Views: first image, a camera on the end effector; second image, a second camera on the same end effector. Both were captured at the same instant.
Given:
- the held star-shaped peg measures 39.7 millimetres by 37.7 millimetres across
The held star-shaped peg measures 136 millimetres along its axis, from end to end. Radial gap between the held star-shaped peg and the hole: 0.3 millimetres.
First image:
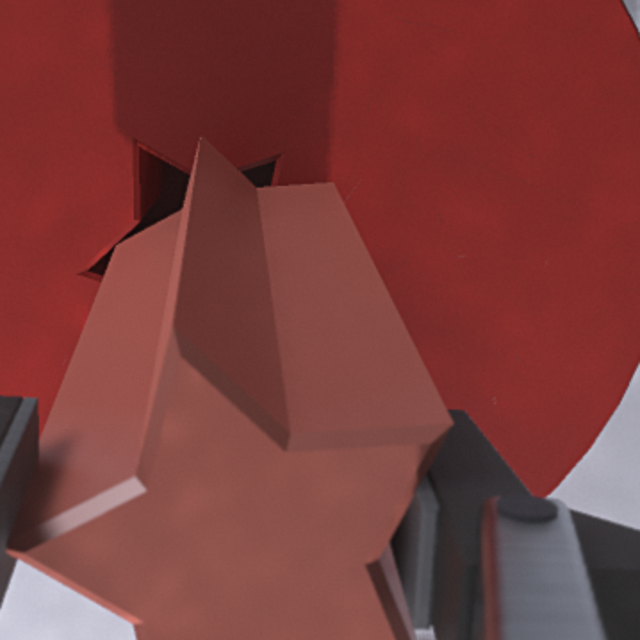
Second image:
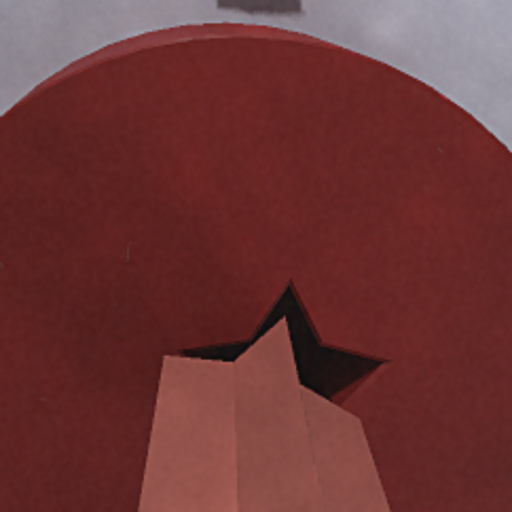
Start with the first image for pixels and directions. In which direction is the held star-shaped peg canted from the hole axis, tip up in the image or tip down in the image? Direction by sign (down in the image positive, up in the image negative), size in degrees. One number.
-1

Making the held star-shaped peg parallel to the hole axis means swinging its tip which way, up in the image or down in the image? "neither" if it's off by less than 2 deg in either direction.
neither

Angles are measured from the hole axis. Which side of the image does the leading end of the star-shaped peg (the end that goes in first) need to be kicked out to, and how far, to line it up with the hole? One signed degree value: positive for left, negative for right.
-3°

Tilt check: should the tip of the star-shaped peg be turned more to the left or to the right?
right

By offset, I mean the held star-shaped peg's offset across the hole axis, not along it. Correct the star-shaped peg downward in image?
Yes

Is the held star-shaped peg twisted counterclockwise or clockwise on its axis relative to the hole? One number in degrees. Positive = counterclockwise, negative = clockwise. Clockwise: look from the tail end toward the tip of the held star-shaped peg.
-14

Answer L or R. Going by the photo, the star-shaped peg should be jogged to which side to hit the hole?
L

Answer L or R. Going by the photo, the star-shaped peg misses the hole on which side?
R
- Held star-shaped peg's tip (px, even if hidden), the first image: (234, 247)
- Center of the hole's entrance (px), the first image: (198, 248)
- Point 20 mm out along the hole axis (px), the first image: (189, 268)
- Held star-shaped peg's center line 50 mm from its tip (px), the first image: (236, 314)
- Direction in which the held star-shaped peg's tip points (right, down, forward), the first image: [0.01, -0.27, 0.96]
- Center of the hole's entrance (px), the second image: (282, 391)
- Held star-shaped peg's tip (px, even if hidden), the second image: (251, 416)
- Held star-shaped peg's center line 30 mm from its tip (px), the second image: (256, 481)
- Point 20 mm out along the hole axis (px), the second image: (294, 431)
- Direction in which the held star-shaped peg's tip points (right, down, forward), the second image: [0.00, 0.00, 1.00]
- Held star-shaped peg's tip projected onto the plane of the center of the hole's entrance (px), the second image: (248, 401)
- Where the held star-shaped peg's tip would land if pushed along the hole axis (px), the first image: (236, 240)
